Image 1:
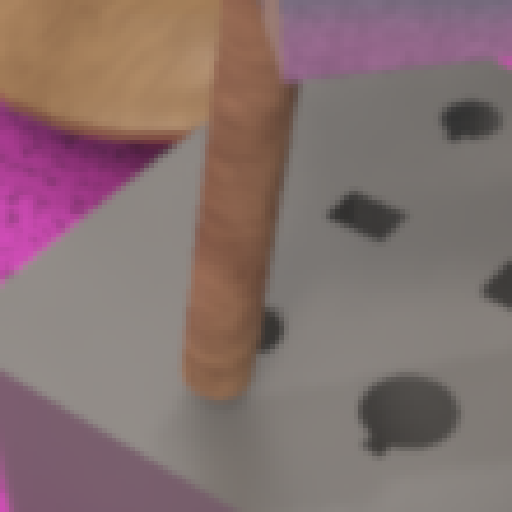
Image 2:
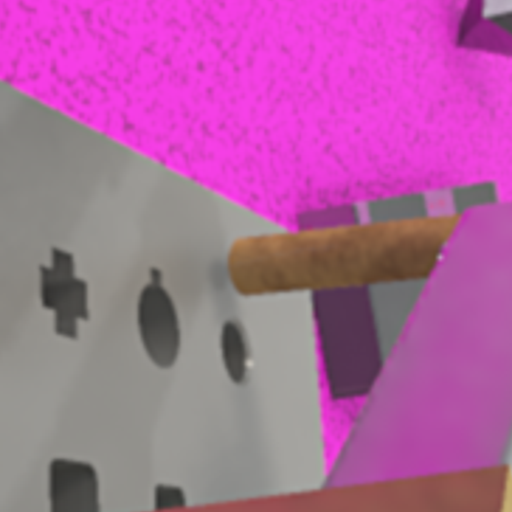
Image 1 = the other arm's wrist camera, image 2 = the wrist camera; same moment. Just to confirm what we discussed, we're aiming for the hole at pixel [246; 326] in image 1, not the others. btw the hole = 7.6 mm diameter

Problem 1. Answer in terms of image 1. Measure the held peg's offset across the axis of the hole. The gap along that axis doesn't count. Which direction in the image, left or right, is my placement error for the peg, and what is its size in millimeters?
Left, 3.2 mm
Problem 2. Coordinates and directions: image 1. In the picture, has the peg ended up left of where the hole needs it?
Yes
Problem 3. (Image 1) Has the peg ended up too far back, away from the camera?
No
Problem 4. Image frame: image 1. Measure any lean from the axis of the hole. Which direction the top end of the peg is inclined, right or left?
It is inclined to the right.
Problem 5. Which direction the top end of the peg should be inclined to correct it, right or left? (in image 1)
It should be inclined to the left.
